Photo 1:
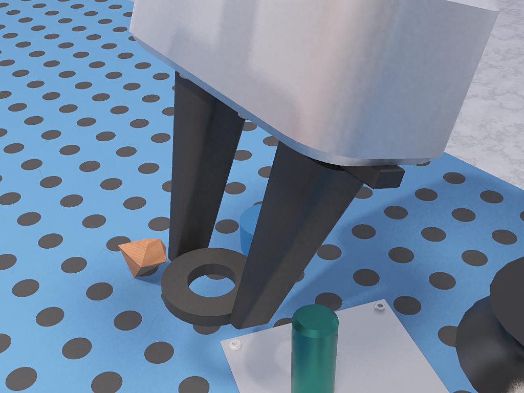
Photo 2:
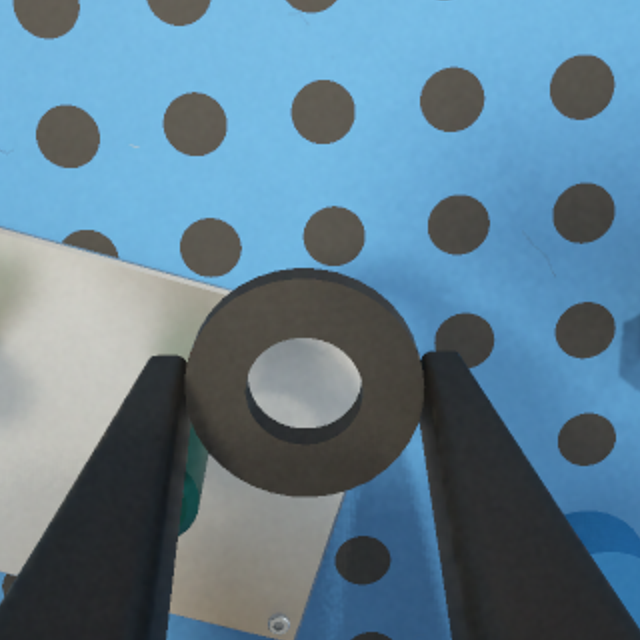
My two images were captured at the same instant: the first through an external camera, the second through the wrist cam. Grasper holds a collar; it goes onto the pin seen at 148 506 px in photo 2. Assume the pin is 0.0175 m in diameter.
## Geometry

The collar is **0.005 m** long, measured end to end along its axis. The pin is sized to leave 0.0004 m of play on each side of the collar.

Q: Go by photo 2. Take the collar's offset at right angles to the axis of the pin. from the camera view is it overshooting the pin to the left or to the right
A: to the right
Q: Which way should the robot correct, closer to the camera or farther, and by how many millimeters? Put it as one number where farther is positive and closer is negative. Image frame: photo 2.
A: +31.6 mm
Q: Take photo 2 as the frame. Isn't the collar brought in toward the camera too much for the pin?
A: Yes
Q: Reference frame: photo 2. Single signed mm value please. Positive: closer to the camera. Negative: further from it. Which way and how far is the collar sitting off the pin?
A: 31.6
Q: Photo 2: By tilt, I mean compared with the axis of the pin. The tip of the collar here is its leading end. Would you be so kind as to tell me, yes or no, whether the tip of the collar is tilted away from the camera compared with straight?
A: No
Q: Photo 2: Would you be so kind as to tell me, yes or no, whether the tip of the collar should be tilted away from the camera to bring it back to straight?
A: Yes
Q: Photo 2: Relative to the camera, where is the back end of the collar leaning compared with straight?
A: Away from the camera
